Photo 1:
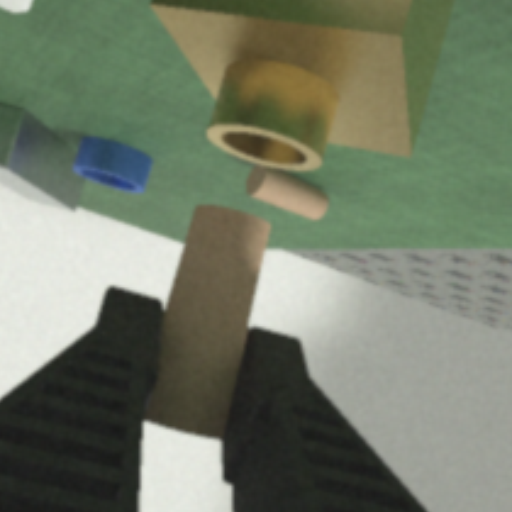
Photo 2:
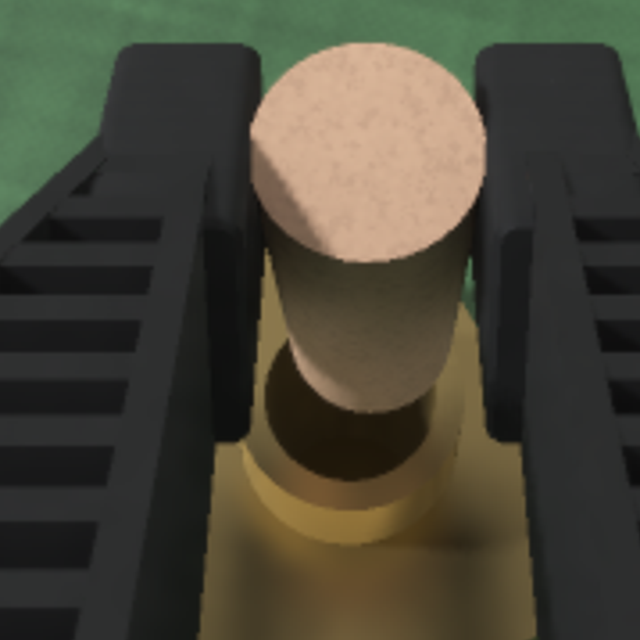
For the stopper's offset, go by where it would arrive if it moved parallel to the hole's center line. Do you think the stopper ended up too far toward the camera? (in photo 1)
No

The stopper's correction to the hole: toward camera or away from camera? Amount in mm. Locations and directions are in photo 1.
Toward camera, 0.8 mm.

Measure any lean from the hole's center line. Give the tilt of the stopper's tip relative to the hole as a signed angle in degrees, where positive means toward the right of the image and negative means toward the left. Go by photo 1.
-2°

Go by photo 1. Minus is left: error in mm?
-1.8 mm

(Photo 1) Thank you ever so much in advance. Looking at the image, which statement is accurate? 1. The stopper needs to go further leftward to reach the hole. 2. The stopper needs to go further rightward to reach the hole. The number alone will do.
2
